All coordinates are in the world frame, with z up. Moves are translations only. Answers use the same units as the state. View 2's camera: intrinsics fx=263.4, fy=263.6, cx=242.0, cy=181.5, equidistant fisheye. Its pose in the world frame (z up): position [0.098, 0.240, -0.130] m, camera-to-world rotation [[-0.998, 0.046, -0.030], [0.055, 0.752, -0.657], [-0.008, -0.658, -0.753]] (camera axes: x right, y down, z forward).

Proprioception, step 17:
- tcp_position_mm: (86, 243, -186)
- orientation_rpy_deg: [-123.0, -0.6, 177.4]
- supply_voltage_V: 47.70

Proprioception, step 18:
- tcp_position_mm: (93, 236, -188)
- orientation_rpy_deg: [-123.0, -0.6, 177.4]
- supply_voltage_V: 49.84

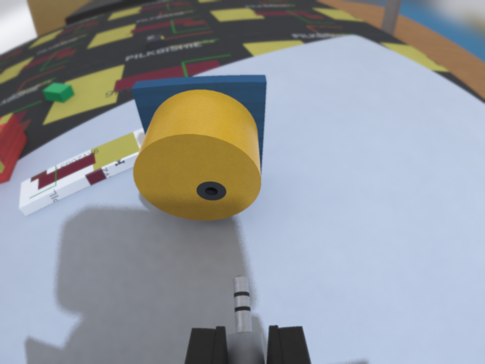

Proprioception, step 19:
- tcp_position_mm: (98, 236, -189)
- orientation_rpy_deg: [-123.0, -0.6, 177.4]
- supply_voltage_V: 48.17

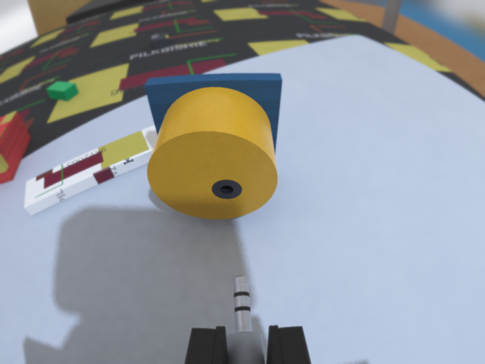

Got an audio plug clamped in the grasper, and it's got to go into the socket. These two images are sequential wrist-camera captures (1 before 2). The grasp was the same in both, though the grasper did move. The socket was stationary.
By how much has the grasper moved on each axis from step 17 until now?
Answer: (12, -7, -3)

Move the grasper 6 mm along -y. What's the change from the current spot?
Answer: (0, -6, 0)
